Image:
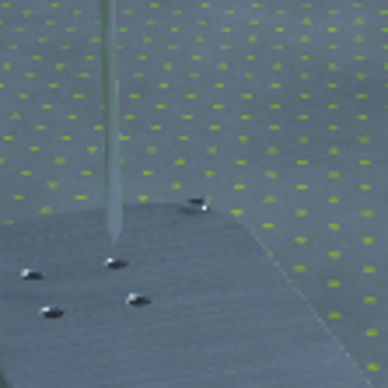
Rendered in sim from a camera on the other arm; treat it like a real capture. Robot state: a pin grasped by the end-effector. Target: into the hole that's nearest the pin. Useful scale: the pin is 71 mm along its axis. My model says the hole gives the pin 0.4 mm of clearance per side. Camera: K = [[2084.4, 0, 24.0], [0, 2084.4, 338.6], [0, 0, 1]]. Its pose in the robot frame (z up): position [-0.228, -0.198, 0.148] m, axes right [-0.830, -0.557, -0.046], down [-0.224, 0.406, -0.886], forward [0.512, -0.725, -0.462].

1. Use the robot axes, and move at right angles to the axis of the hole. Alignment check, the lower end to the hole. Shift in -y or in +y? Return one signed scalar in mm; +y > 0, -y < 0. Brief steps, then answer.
Move right ≈ 3.0 mm, along [-0.85, -0.53, 0.00]
Move away from the camera ≈ -1.4 mm, along [0.53, -0.85, 0.00]
y: 3.0 × -0.53 + -1.4 × -0.85 = -0.4 mm
Final answer: -0.4

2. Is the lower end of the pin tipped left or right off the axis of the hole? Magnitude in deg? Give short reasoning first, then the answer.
Lower end at (115, 245)
30 mm back along its center line: (108, 32)
If it were straight, that would be at (109, 31)
The difference has a component of 1.3 px left
At about 7.88 px/mm, that's 1.3 / 7.88 = 0.2 mm
Its tail end leans asin(0.2 / 30) = 0° that way
Final answer: 0 deg

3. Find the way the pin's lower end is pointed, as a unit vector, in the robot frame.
[0.00, 0.00, -1.00]

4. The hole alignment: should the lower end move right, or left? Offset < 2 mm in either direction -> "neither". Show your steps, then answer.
Lower end at (115, 245), hole at (139, 299)
Gap along the axis ≈ 7.4 mm
Pushed straight in, it lands at (116, 295)
Its miss has a component of 22.5 px left
Scale that way ≈ 7.41 px/mm
Offset = 22.5 / 7.41 = 3.0 mm
Final answer: Right

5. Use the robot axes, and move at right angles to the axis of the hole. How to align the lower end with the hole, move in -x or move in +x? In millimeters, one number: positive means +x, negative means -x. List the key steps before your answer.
Move right ≈ 3.0 mm, along [-0.85, -0.53, 0.00]
Move away from the camera ≈ -1.4 mm, along [0.53, -0.85, 0.00]
x: 3.0 × -0.85 + -1.4 × 0.53 = -3.3 mm
Final answer: -3.3

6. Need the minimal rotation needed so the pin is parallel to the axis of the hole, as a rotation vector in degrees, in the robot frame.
[0, 0, 0]
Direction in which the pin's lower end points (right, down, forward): [0.05, 0.88, 0.46]
